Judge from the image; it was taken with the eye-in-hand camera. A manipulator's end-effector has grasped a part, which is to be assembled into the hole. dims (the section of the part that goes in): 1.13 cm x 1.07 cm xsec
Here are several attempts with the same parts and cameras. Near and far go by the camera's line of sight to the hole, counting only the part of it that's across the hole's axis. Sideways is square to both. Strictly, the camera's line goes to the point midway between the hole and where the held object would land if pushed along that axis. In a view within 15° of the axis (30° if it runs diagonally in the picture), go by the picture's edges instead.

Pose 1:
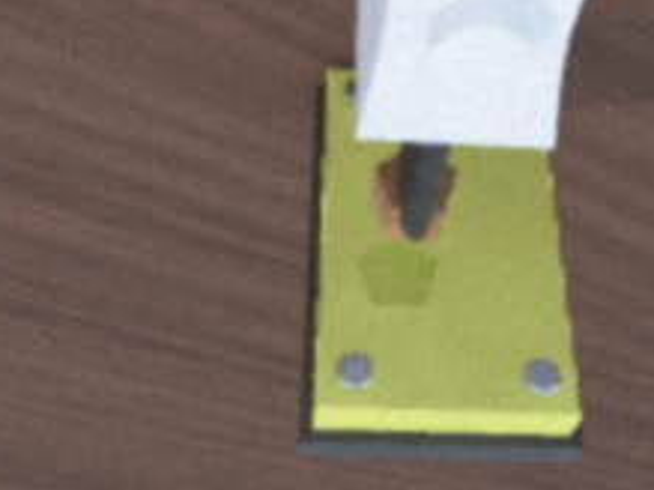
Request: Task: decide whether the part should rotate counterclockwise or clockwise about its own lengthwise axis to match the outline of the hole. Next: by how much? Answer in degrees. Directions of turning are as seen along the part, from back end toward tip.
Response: 0.0°
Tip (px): (409, 213)
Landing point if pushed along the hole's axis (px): (397, 271)
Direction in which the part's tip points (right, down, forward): [-0.10, 0.60, 0.79]

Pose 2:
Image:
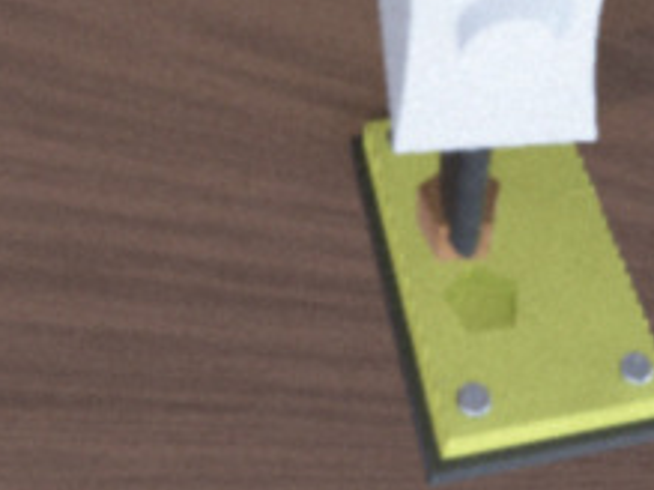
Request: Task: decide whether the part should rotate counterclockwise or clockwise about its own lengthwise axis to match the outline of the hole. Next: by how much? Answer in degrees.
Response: Counterclockwise, 8.0°
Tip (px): (457, 231)
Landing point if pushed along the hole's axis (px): (434, 327)
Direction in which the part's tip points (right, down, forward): [0.00, 0.64, 0.77]

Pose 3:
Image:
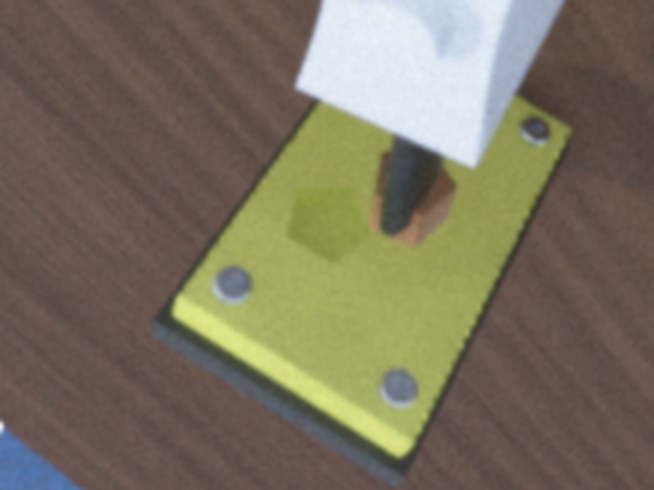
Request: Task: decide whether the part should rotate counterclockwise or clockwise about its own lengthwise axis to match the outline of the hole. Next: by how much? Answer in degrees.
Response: Clockwise, 1.2°
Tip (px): (406, 213)
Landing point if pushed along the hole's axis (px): (385, 247)
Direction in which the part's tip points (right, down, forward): [-0.10, 0.60, 0.79]

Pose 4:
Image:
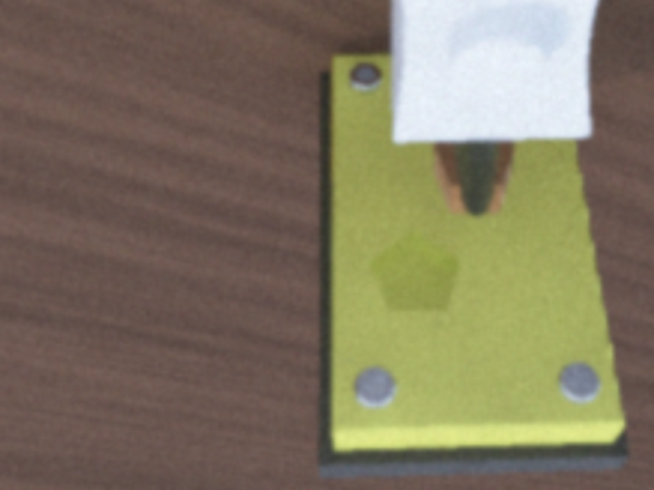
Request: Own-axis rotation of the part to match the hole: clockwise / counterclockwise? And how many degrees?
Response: Counterclockwise, 2.0°
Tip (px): (473, 185)
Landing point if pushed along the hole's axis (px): (468, 207)
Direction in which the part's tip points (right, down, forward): [0.04, 0.53, 0.85]

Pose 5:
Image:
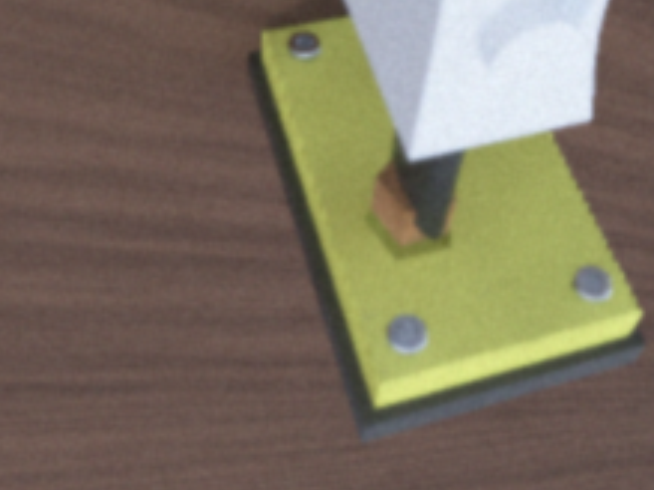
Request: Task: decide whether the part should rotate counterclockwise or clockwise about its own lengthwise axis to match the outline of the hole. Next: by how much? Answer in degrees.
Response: 0.0°
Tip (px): (412, 212)
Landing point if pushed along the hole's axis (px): (410, 221)
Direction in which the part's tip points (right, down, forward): [-0.09, 0.60, 0.79]

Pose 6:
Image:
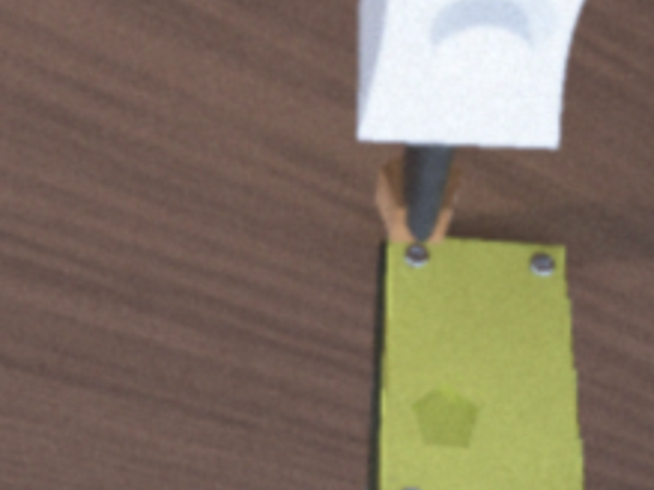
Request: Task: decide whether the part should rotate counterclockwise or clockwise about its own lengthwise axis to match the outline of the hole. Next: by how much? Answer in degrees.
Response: Clockwise, 2.3°
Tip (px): (415, 213)
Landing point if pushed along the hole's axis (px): (378, 392)
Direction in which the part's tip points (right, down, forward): [-0.08, 0.60, 0.79]

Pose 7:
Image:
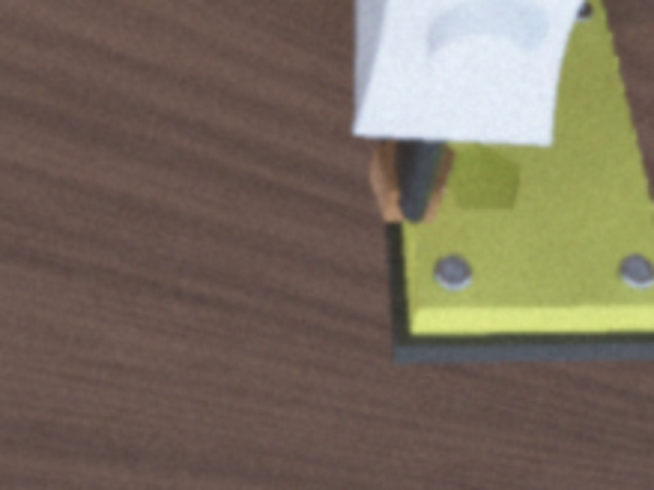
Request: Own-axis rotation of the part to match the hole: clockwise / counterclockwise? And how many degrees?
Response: Counterclockwise, 2.8°
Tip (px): (408, 193)
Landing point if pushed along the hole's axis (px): (403, 218)
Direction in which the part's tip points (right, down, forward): [-0.10, 0.55, 0.83]

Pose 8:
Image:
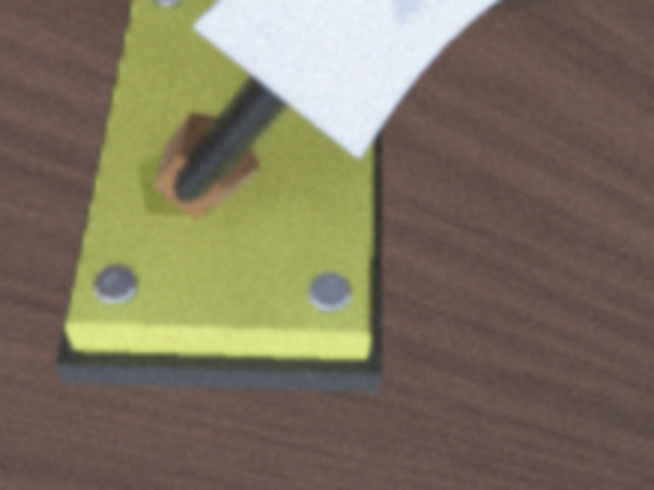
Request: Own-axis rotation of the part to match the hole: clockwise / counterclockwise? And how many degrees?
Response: Counterclockwise, 24.4°
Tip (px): (191, 180)
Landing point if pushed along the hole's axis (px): (193, 200)
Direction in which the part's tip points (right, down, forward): [-0.54, 0.51, 0.67]
